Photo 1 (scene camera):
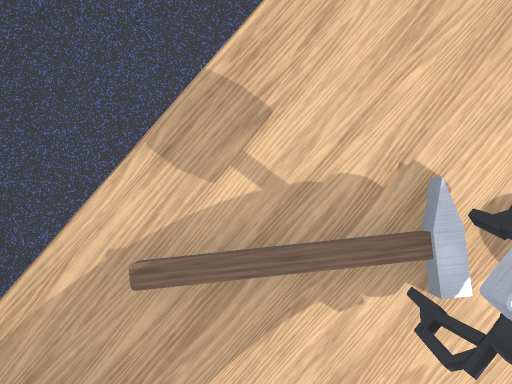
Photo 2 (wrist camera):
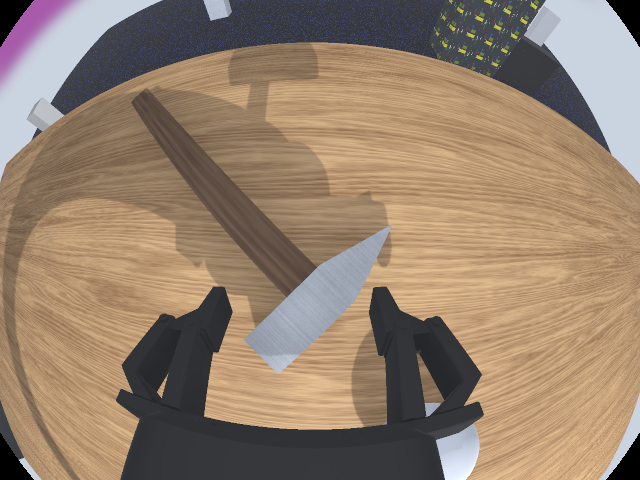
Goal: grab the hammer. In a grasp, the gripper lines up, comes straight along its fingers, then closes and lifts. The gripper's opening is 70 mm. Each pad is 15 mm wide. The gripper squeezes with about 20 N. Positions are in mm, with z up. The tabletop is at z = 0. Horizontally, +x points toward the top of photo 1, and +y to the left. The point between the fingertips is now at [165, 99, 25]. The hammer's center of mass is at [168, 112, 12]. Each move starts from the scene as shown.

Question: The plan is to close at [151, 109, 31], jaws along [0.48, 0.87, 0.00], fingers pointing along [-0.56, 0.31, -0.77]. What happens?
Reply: The fingers miss it, and close on air.

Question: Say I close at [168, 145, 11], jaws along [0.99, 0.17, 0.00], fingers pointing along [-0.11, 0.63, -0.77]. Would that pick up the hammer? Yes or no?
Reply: Yes
